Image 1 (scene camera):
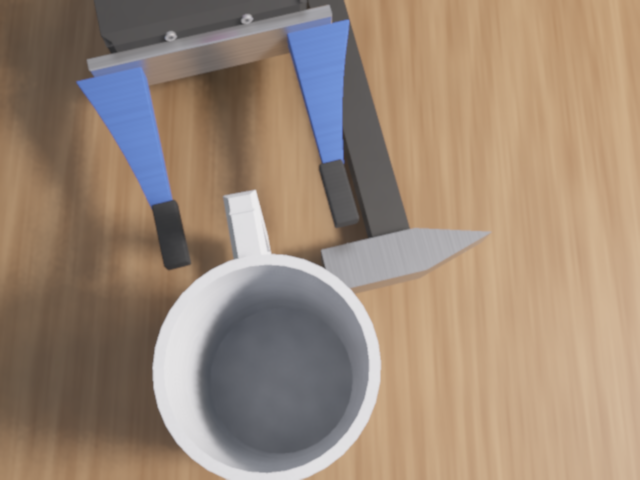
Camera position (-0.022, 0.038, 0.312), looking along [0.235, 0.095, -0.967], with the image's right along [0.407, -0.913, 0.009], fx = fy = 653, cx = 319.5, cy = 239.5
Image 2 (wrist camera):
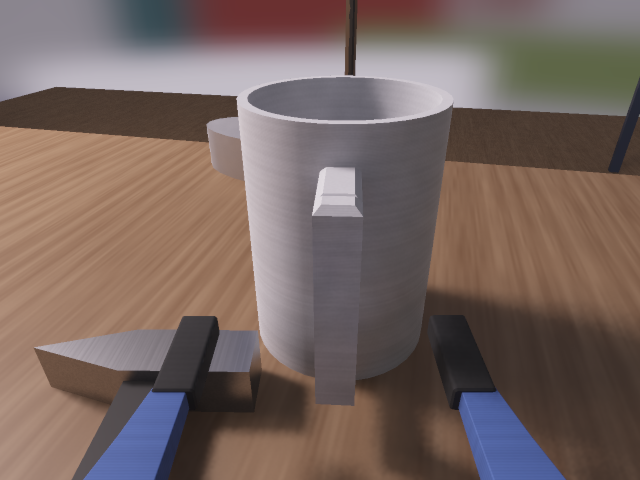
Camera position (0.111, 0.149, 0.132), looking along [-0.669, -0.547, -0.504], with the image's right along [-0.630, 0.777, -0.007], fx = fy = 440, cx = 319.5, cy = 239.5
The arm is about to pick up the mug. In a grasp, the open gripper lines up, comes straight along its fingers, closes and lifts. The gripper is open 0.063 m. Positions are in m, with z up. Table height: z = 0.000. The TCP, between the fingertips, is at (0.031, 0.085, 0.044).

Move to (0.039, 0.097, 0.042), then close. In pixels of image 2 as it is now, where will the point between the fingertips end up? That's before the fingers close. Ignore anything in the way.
(339, 361)

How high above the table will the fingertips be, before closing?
0.042 m

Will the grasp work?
No.

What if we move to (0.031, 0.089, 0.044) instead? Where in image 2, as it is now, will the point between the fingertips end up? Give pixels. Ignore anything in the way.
(333, 330)

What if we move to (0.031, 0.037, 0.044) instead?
(219, 269)
